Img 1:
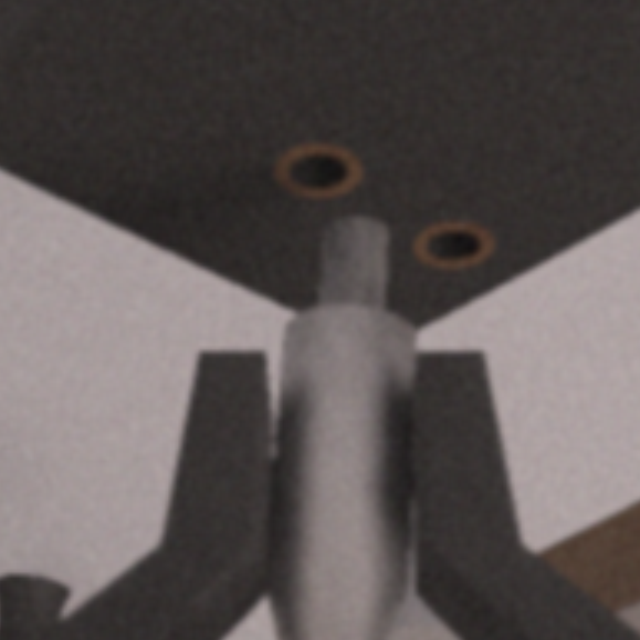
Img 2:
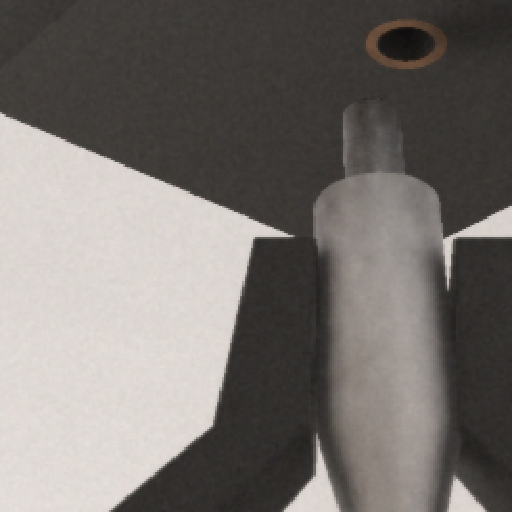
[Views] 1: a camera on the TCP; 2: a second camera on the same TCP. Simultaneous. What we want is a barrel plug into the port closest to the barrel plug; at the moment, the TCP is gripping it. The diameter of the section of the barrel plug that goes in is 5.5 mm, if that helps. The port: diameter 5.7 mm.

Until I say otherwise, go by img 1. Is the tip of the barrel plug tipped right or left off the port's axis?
right
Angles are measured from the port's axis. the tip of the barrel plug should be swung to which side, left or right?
left
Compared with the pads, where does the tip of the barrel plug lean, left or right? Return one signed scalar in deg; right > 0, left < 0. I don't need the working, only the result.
3
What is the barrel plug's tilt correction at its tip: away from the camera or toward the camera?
The tip needs 3° away from the camera.
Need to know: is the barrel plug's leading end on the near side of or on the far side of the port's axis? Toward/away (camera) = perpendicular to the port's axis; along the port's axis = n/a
near side
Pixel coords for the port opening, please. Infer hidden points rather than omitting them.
(318, 171)
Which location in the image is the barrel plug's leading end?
(356, 225)
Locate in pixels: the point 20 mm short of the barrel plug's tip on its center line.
(344, 436)
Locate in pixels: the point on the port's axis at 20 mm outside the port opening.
(316, 363)
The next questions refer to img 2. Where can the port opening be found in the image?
(406, 44)
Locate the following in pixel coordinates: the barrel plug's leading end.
(371, 109)
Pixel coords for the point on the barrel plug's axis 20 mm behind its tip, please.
(382, 298)
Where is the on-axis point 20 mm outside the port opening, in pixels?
(408, 225)
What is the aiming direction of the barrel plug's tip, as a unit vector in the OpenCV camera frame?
[-0.05, -0.75, 0.66]
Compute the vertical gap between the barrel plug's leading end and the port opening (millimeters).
6.9
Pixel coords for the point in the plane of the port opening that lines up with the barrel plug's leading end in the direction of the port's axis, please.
(371, 51)
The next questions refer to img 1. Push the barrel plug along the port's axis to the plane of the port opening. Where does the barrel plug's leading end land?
(356, 163)
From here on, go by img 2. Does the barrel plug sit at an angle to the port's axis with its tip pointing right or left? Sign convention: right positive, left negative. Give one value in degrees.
-3
